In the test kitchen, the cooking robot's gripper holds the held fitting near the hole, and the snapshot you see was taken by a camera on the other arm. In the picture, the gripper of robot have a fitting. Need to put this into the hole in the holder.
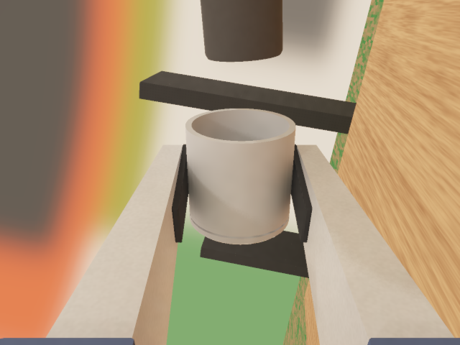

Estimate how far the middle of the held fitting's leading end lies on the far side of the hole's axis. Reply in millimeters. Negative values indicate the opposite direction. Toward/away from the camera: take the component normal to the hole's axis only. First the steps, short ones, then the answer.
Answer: Tip at (243, 55), hole at (240, 123)
Gap along the axis ≈ 12.8 mm
Pushed straight in, it lands at (243, 96)
Its miss has a component of 27.1 px farther from the camera
Scale that way ≈ 0.97 px/mm
Offset = 27.1 / 0.97 = 27.9 mm
Answer: 27.9
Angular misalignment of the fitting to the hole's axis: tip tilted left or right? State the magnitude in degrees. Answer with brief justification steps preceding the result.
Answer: Tip at (243, 55)
10 mm back along its center line: (242, 20)
If it were straight, that would be at (244, 20)
The difference has a component of 2.2 px left
At about 3.36 px/mm, that's 2.2 / 3.36 = 0.7 mm
Its tail end leans asin(0.7 / 10) = 4° that way, so its tip points right
Answer: 4 degrees right
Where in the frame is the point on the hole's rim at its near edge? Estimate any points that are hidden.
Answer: (239, 141)
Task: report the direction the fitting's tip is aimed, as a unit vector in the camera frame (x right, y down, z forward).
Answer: [0.07, 0.91, 0.42]
